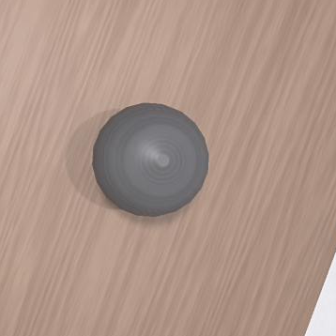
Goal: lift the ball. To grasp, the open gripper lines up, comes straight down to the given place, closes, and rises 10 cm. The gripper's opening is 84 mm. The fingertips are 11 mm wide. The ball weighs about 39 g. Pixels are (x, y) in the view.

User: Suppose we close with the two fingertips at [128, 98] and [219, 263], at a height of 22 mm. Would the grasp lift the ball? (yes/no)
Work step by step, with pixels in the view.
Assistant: Way in: clear.
The fingers overlap it by 27 mm from their tips.
Width at the pads: 49 mm
Once gripped, the pads press on it head-on.
Weight: about 39 g
Center of mass: [148, 159], 6 mm horizontally from the middle of where it's gripped
The pads can hold that.
Answer: yes
